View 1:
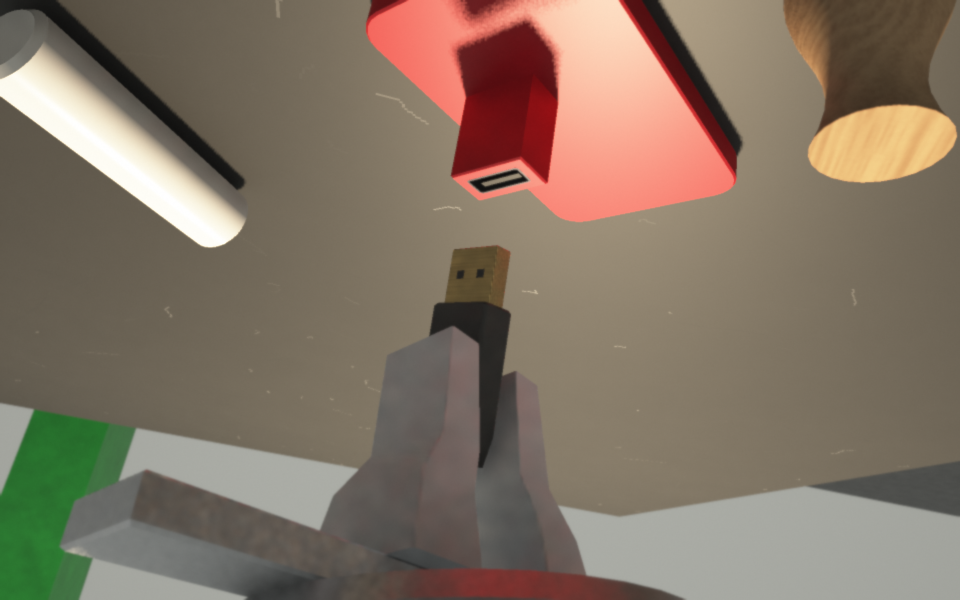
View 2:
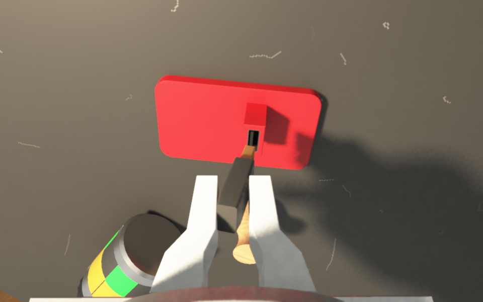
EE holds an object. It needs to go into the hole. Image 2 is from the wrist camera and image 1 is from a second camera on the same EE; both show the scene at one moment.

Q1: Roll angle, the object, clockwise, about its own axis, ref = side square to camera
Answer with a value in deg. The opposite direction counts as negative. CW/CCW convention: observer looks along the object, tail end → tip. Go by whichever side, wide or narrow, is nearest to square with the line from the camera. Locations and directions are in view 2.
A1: -14

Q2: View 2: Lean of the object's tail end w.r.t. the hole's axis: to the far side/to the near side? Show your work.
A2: If it were straight, the object would be seen about 39° from end-on
It's seen about 33° from end-on
Its tail end leans 39 - 33 = 6° to the near side, so its tip points to the far side
Answer: Near side

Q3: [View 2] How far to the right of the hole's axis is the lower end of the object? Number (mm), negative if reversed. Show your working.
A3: Tip at [249, 156], hole at [253, 140]
Gap along the axis ≈ 15.6 mm
Pushed straight in, it lands at [251, 137]
Its miss has a component of 1.6 px left
Scale that way ≈ 2.04 px/mm
Offset = 1.6 / 2.04 = 0.8 mm
Answer: -0.8

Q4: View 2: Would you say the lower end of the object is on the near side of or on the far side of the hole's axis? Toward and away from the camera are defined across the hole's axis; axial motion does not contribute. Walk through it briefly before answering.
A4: View 2: tip at [249, 156], hole at [253, 140]
View 1: tip at [481, 250], hole at [498, 181]
Let g be the gap along the axis, d the offset away from view 2's camera, and s the offset to the right in view 2
s ≈ -0.8 mm
In view 2 it looks 7.4 mm out along the axis: 0.59 g + 0.81 d = 7.4
In view 1 it looks 14.3 mm out along the axis: 0.85 g - 0.33 d - 0.4 s = 14.3
Solving: g = 15.6 mm, d = -2.2 mm
Answer: Near side
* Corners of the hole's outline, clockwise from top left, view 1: [468, 181], [516, 168], [529, 180], [481, 192]
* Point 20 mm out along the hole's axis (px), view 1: [484, 266]
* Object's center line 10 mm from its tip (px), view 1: [474, 297]
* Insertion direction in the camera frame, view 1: [0.15, -0.92, 0.38]
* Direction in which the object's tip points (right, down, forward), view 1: [0.15, -0.97, 0.21]
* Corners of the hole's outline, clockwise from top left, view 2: [249, 130], [259, 131], [256, 151], [247, 150]
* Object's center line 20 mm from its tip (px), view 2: [240, 182]
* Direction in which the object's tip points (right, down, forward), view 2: [0.21, -0.50, 0.84]
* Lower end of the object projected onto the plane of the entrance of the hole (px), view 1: [492, 185]

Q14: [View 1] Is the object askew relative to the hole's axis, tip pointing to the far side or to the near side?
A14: Near side

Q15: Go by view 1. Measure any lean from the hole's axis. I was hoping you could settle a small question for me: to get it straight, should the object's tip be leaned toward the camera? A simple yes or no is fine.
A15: No
